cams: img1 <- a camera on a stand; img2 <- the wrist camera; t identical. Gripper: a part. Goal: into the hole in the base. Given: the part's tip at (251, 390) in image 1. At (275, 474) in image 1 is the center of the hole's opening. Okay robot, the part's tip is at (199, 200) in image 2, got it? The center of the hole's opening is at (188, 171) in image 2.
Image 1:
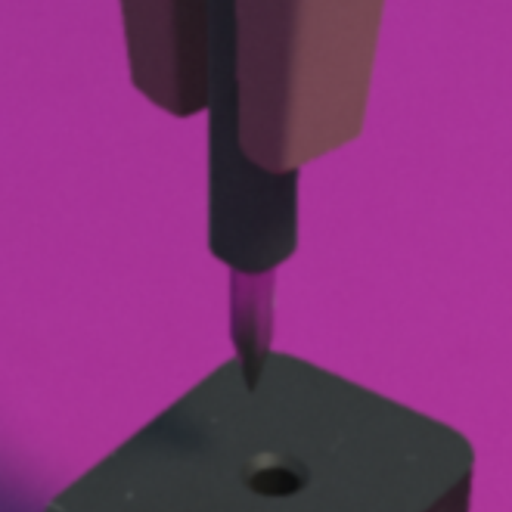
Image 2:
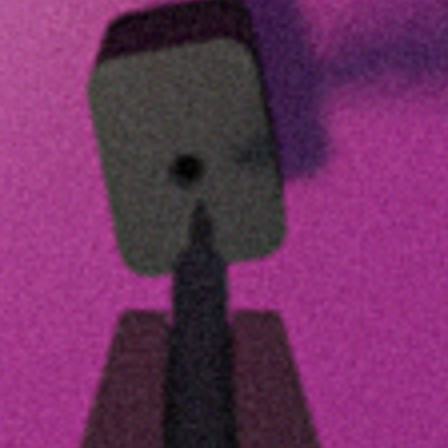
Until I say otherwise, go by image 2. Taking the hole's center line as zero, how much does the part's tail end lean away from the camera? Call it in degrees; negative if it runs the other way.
1

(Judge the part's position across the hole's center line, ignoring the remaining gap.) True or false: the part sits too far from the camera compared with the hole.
False

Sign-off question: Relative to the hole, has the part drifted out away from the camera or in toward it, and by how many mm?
In toward the camera, 1.5 mm

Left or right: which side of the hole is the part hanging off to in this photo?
right

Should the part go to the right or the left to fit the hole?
It should go to the left.

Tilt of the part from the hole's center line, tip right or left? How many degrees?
2 deg left

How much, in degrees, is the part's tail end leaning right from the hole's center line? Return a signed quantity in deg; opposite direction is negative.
2
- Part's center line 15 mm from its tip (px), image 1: (252, 267)
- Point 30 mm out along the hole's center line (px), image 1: (283, 238)
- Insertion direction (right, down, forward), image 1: [0.01, 0.68, 0.73]
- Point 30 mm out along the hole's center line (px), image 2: (177, 288)
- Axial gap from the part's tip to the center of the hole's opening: 10.4 mm
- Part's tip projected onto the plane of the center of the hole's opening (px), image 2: (202, 165)
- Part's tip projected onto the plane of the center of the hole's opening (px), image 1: (249, 467)

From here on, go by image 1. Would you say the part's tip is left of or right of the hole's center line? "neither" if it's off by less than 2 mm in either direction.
Left

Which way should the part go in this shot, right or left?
It should go right.

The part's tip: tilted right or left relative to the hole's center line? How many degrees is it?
1 deg right
